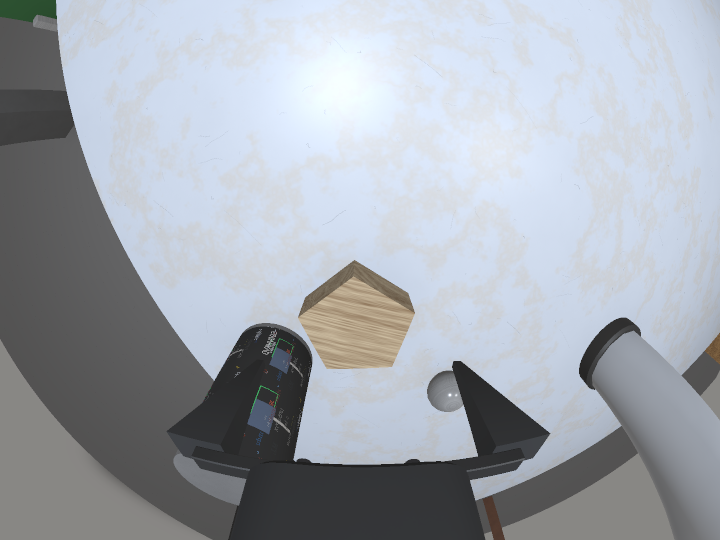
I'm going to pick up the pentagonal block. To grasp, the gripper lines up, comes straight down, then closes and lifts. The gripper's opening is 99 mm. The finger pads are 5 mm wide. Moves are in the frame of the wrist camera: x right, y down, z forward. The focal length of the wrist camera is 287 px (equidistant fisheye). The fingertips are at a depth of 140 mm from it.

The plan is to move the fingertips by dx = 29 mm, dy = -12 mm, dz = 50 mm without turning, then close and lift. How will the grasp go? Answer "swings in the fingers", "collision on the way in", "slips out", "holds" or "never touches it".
collision on the way in

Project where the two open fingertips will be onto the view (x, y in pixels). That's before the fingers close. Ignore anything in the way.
(328, 324) and (470, 323)

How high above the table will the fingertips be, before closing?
21 mm
